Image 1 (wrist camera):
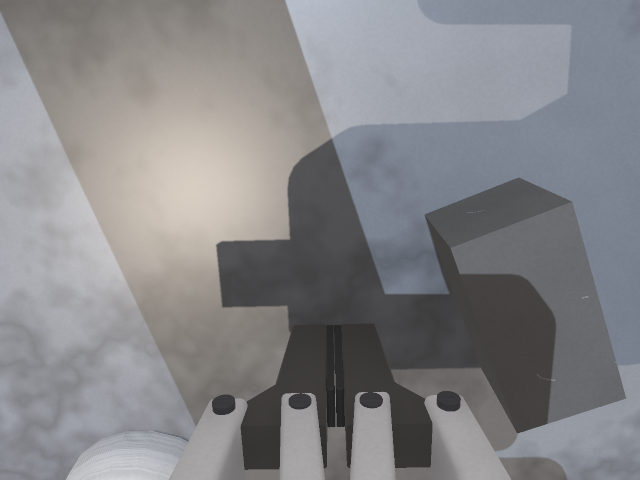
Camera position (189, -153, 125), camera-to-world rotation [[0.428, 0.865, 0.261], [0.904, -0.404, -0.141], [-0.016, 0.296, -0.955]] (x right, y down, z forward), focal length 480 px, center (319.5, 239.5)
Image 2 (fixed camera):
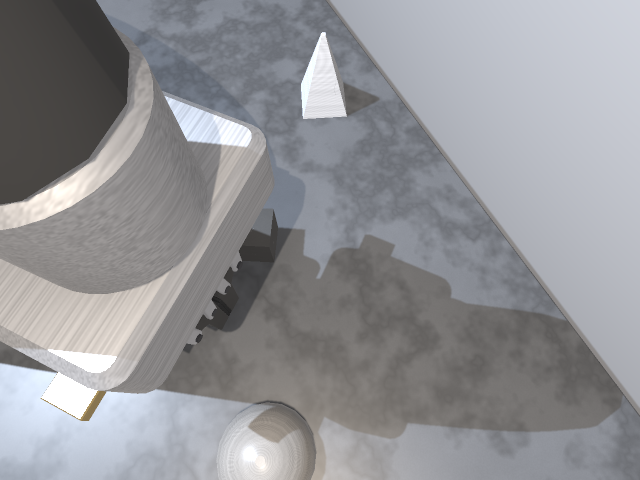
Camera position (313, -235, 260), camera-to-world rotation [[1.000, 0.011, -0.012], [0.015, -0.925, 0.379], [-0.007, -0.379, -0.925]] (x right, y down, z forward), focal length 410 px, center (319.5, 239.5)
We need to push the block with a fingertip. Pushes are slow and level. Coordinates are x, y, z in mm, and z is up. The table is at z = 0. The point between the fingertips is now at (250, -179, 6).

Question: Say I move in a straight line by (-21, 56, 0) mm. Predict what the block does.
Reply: It slides, and turns clockwise by about 50° (seen from above).
